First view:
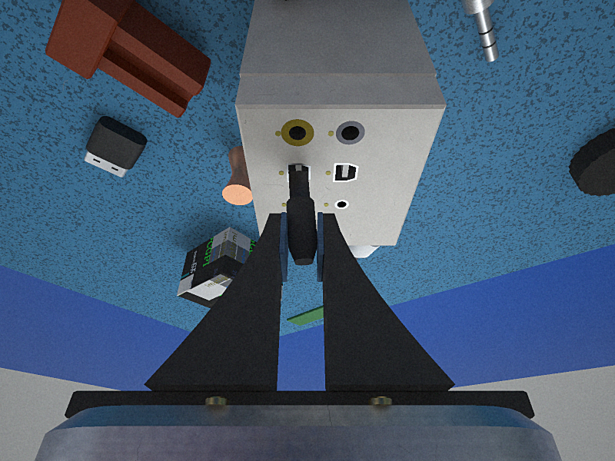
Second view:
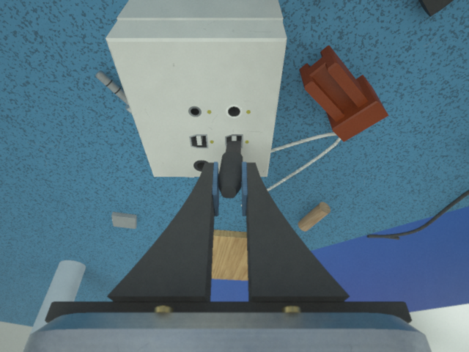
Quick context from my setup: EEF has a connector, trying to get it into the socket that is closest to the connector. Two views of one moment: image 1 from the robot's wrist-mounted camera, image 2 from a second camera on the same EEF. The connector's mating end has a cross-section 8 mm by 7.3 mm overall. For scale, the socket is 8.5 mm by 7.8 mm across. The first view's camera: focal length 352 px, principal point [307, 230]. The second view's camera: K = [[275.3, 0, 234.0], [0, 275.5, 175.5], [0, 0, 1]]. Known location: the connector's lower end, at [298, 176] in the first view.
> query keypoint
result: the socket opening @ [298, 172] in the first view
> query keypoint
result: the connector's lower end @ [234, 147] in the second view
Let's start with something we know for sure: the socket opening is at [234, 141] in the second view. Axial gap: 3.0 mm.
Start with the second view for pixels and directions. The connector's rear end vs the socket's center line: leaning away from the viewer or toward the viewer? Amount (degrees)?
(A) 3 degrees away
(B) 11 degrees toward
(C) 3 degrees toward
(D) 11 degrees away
B
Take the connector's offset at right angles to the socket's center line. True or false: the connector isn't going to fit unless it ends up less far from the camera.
True
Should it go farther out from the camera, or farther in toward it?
Farther in toward the camera, 1.1 mm.
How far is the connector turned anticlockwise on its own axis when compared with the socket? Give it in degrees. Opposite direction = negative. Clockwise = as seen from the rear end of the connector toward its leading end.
0
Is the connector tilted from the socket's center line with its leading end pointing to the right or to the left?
right
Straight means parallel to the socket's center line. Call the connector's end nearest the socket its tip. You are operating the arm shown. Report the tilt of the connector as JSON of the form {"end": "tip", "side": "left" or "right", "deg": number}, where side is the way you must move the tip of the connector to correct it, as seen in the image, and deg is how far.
{"end": "tip", "side": "left", "deg": 4}
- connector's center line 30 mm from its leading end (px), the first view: [303, 249]
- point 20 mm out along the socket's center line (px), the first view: [297, 212]
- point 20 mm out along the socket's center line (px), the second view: [234, 170]
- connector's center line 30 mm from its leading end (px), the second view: [229, 185]
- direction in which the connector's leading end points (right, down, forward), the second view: [0.07, -0.62, 0.78]
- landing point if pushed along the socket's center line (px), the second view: [234, 143]
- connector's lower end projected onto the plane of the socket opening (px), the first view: [298, 170]
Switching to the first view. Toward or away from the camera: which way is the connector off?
Toward the camera
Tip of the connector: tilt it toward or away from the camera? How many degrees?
Away, 11°
